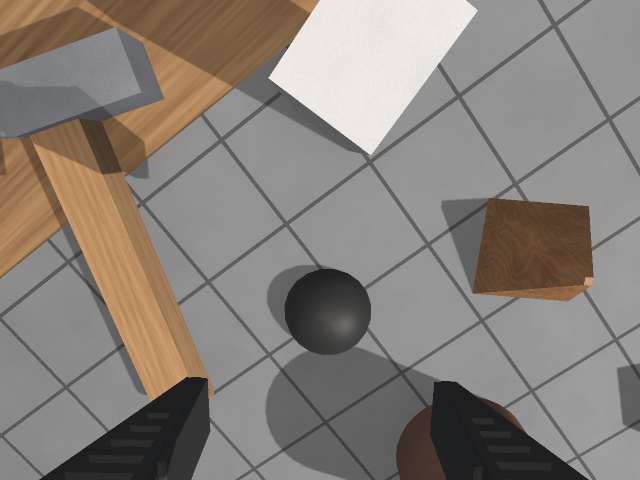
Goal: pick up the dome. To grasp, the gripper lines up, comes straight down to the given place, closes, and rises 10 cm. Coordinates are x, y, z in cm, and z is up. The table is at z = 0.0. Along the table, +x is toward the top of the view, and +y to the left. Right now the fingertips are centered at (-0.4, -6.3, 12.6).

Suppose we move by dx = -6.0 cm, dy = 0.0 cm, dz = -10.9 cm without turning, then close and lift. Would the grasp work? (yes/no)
no

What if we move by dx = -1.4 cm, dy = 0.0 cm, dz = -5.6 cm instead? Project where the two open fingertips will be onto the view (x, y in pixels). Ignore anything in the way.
(246, 354) and (396, 357)

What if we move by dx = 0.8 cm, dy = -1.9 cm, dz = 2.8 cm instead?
(264, 450) and (559, 455)
